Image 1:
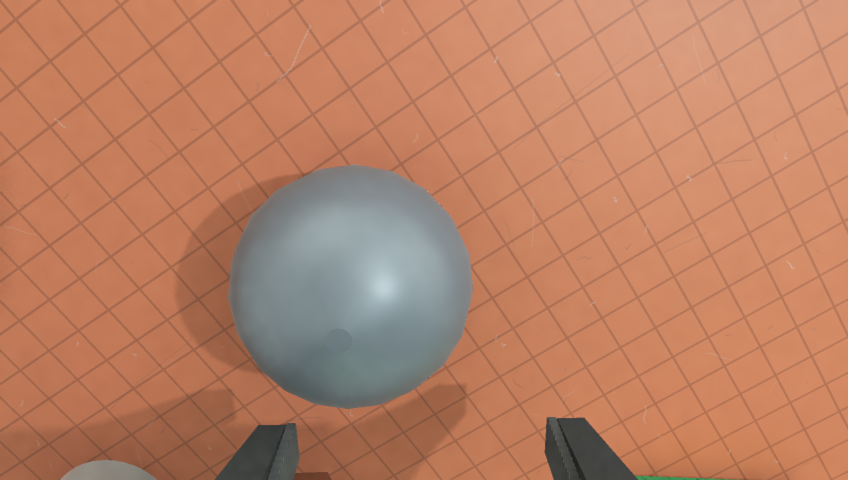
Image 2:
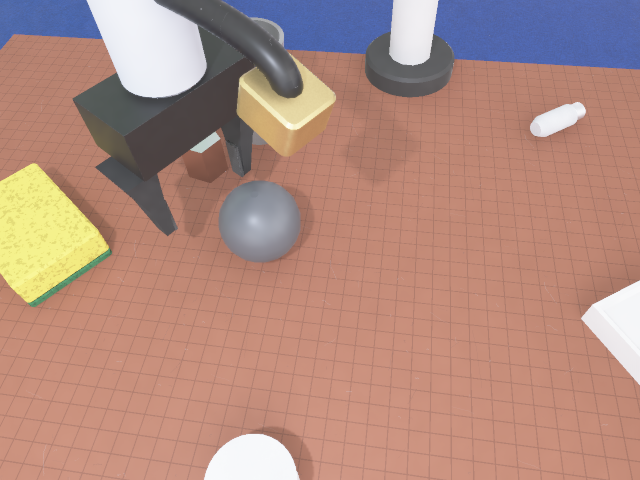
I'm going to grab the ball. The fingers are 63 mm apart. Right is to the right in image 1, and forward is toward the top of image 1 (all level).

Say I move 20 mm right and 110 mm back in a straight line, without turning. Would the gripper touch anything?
No.
